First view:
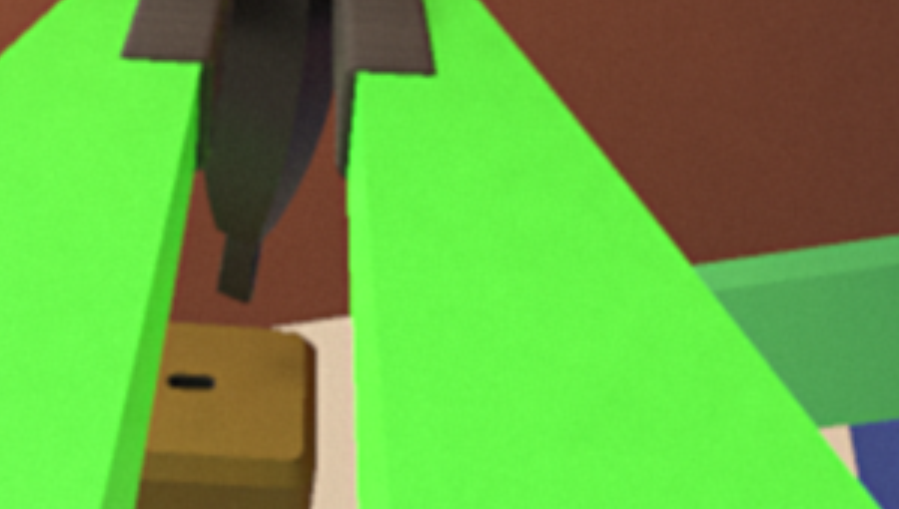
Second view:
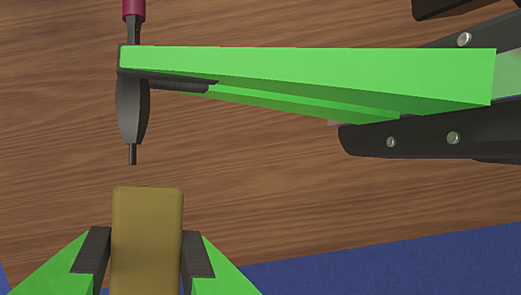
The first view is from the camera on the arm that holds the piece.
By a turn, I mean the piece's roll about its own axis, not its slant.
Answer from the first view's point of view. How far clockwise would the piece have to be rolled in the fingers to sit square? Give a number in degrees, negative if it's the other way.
-26
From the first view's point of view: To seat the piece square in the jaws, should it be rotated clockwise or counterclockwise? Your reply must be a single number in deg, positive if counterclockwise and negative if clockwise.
26
